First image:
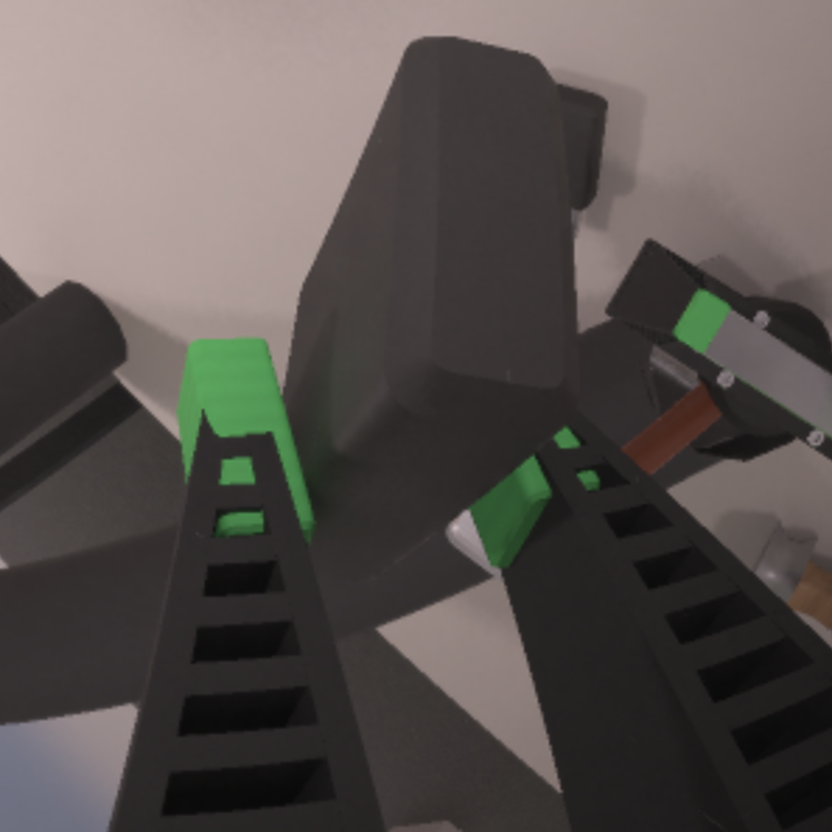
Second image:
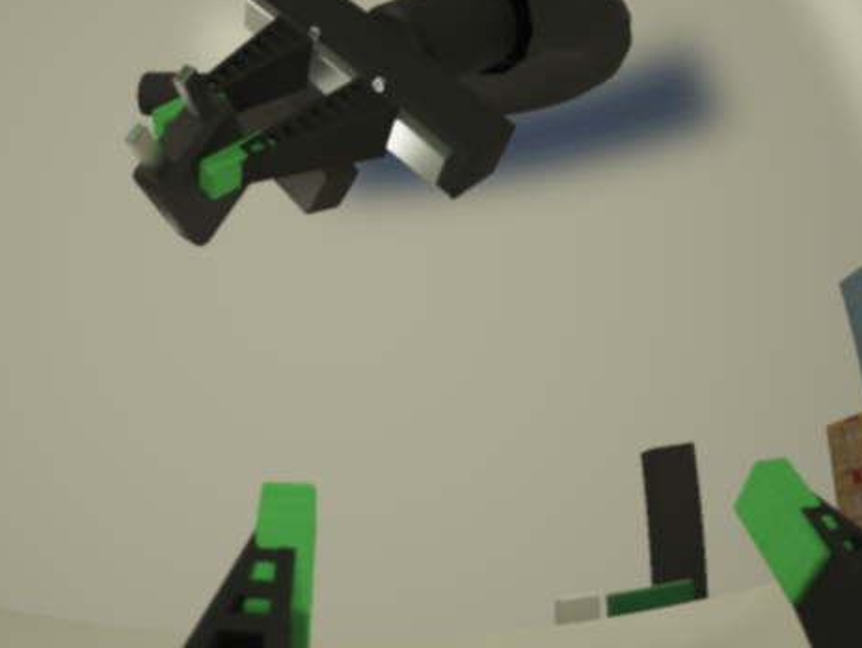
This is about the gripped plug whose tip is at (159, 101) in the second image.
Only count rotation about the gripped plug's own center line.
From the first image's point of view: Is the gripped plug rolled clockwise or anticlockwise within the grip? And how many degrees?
Clockwise, 16°
